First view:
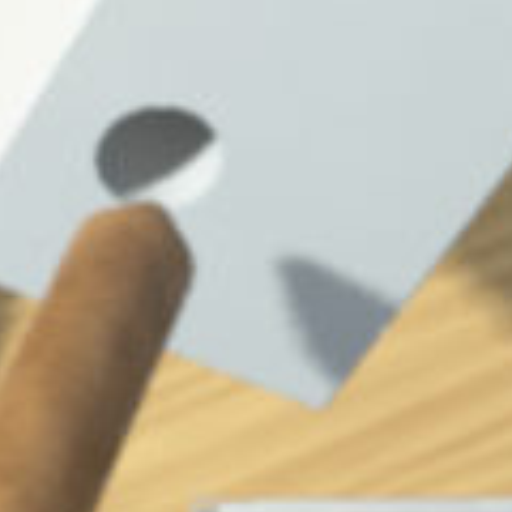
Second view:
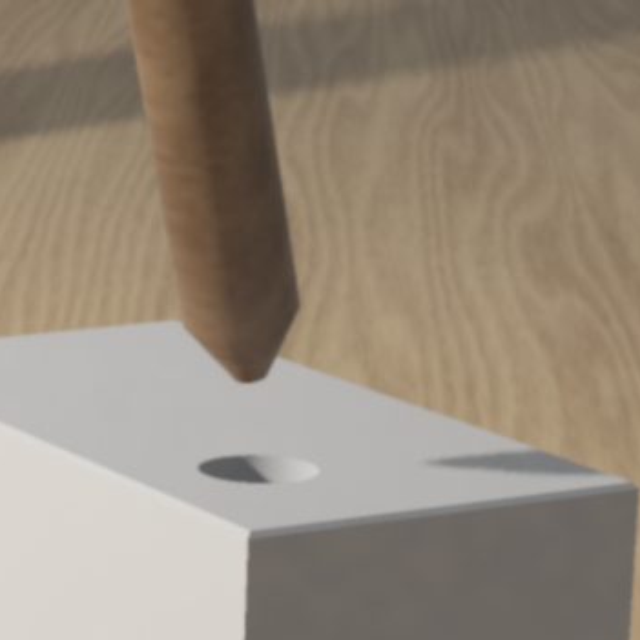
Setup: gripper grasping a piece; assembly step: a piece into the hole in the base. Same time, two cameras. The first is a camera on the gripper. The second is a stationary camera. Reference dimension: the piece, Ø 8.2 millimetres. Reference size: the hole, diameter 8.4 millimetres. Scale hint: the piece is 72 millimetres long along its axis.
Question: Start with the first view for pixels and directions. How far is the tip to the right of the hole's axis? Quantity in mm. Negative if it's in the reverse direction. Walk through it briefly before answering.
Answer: Tip at (152, 216), hole at (158, 158)
Gap along the axis ≈ 6.7 mm
Pushed straight in, it lands at (147, 153)
Its miss has a component of 10.1 px left
Scale that way ≈ 15.25 px/mm
Offset = 10.1 / 15.25 = 0.7 mm
Final answer: -0.7
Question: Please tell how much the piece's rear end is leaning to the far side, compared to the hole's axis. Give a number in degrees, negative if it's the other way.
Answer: -3
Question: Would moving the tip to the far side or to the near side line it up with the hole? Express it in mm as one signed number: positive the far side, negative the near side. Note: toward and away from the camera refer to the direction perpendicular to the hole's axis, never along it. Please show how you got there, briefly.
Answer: The first view: tip at (152, 216), hole at (158, 158)
The second view: tip at (251, 375), hole at (258, 469)
Let g be the gap along the axis, d the offset away from the first view's camera, and s the offset to the right in the first view
s ≈ -0.7 mm
In the first view it looks 3.6 mm out along the axis: 0.6 g + 0.8 d = 3.6
In the second view it looks 6.4 mm out along the axis: 0.97 g - 0.1 d + 0.22 s = 6.4
Solving: g = 6.7 mm, d = -0.5 mm
Final answer: 0.5
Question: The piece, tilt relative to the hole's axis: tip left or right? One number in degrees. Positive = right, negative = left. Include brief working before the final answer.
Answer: Tip at (152, 216)
20 mm back along its center line: (65, 409)
If it were straight, that would be at (168, 424)
The difference has a component of 101.7 px left
At about 16.88 px/mm, that's 101.7 / 16.88 = 6.0 mm
Its rear end leans asin(6.0 / 20) = 17° that way, so its tip points right
Final answer: 17
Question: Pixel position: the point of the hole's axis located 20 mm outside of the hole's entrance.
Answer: (174, 355)
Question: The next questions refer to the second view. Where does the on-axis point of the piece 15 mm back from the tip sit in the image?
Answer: (218, 177)
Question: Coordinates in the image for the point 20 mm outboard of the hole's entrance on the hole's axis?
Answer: (268, 183)
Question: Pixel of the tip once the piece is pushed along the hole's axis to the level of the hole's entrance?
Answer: (247, 470)
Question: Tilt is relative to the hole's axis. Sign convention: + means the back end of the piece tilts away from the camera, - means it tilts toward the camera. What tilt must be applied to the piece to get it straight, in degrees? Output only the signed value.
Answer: +15
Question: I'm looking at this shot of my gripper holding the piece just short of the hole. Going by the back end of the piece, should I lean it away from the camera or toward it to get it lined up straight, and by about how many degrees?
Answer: Away from the camera, 15°
